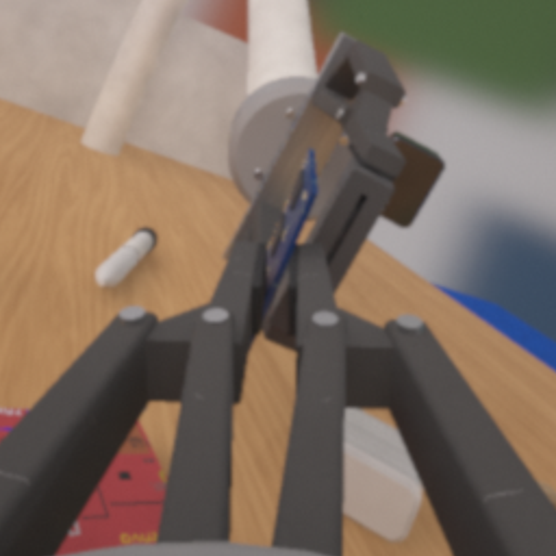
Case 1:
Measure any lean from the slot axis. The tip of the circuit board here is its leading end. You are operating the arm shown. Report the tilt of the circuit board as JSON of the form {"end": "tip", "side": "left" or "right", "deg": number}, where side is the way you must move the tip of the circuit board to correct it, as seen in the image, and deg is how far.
{"end": "tip", "side": "right", "deg": 6}
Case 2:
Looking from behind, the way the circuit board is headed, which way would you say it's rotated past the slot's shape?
Counterclockwise.
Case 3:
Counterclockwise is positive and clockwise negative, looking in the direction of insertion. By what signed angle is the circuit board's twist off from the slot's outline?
+6°
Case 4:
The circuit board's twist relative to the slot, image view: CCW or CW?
CCW
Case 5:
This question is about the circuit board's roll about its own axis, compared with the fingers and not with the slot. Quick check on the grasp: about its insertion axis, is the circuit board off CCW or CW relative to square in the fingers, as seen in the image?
CW
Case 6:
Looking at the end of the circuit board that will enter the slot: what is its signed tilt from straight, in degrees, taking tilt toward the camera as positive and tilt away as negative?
3°
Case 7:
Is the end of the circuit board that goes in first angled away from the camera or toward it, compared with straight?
toward
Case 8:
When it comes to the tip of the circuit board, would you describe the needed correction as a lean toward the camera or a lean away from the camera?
Away
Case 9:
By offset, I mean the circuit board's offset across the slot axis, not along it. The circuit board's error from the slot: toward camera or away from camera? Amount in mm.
Toward camera, 10.1 mm.
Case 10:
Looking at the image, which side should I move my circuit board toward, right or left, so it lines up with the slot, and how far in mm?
Right, 16.4 mm
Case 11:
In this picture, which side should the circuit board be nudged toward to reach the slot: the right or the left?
It should be nudged toward the right.
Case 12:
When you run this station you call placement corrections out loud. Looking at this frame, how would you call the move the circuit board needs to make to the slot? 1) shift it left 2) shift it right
2
